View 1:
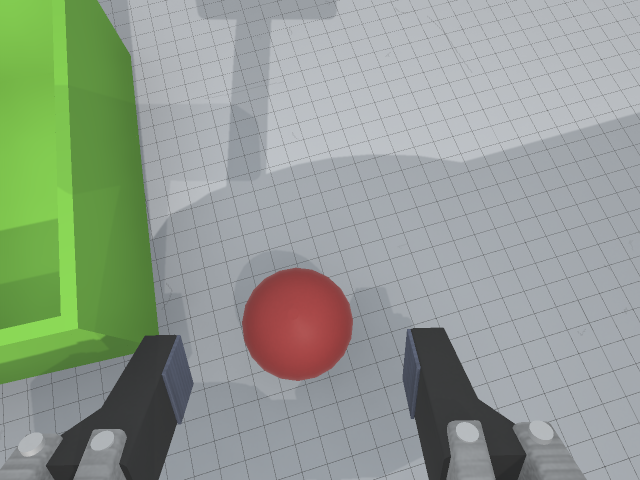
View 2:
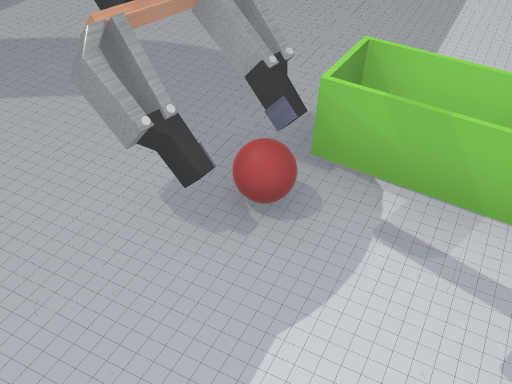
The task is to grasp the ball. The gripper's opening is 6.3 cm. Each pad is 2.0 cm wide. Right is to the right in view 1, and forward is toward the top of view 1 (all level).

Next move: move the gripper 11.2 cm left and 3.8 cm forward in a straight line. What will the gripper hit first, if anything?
The tray
